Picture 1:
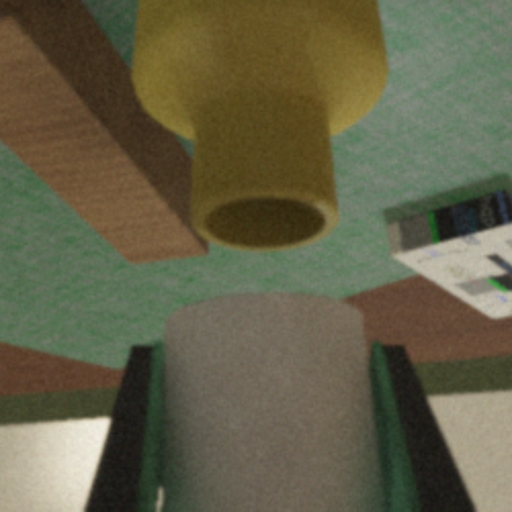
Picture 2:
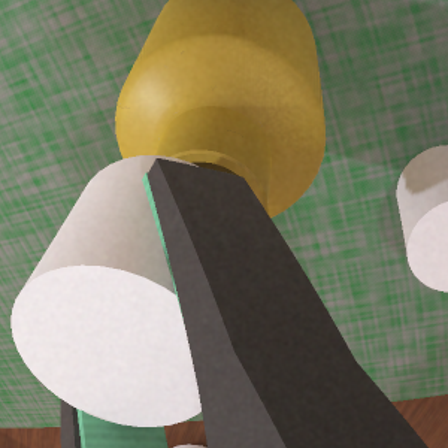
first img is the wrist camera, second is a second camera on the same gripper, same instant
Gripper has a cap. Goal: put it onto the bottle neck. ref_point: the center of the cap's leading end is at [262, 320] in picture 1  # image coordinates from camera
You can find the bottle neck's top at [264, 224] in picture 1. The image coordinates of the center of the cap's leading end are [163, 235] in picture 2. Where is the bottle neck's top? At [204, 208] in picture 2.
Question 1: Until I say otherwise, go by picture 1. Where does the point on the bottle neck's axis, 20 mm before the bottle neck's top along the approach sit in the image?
[270, 378]

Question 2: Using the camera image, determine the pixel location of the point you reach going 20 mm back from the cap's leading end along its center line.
[271, 495]

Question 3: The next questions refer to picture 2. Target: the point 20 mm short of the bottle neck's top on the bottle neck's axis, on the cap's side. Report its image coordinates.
[183, 292]

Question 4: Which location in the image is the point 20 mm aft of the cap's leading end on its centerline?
[123, 331]

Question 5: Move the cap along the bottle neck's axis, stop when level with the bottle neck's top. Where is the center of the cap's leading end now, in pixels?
[176, 192]

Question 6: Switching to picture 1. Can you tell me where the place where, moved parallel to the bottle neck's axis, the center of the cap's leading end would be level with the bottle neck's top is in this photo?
[260, 238]

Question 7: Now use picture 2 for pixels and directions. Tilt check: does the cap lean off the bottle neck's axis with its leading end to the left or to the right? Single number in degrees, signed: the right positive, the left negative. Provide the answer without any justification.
3

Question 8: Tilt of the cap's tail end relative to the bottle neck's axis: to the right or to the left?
Left

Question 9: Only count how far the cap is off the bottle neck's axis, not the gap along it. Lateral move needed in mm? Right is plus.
4.9 mm

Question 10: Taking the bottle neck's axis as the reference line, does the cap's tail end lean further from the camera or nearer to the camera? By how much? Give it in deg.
Further, 1°

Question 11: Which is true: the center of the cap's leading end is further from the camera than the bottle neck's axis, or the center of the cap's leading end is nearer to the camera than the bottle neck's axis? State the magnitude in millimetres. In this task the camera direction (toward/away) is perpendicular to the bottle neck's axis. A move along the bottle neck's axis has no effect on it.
Nearer, 1.7 mm

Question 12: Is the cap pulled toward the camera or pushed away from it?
pulled
